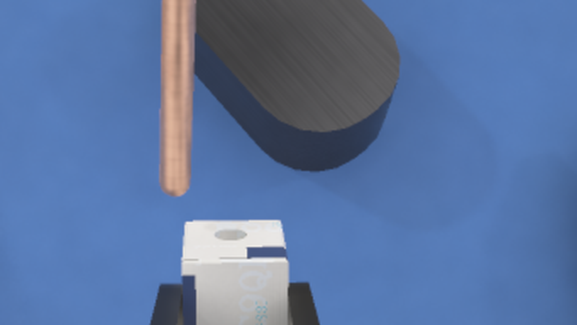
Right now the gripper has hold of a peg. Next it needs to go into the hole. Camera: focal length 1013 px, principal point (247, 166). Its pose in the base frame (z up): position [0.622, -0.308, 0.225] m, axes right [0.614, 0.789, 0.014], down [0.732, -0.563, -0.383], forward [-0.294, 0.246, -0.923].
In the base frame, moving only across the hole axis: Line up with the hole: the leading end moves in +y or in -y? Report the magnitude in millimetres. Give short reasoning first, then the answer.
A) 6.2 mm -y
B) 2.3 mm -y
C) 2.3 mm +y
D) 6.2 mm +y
Move right ≈ 8.8 mm, along [0.59, 0.81, -0.02]
Move away from the camera ≈ -2.5 mm, along [-0.52, 0.36, -0.77]
y: 8.8 × 0.81 + -2.5 × 0.36 = 6.2 mm
So: D
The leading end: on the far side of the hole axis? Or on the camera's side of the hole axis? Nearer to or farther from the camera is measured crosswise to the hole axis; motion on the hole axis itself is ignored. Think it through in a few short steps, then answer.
Leading end at (174, 195), hole at (230, 234)
Gap along the axis ≈ 6.0 mm
Pushed straight in, it lands at (175, 230)
Its miss has a component of 5.5 px away from the camera
Scale that way ≈ 2.19 px/mm
Offset = 5.5 / 2.19 = 2.5 mm
So: far side
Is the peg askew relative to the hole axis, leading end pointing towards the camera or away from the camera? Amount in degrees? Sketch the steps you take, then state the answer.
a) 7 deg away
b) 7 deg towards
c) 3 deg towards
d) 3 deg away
If it were straight, the peg would be seen about 72° from end-on
It's seen about 65° from end-on
Its tail end leans 72 - 65 = 7° towards the camera, so its leading end points away from the camera
So: a
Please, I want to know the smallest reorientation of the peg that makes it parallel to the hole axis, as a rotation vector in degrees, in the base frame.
[-3, -6, 2]
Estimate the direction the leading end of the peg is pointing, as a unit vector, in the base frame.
[0.52, -0.46, -0.72]
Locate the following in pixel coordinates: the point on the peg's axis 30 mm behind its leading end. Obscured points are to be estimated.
(178, 12)
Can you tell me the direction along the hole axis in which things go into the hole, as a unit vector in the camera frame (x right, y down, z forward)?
[0.00, 0.96, 0.29]
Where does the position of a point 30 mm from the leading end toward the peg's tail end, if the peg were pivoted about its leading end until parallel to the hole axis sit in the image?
(169, 7)
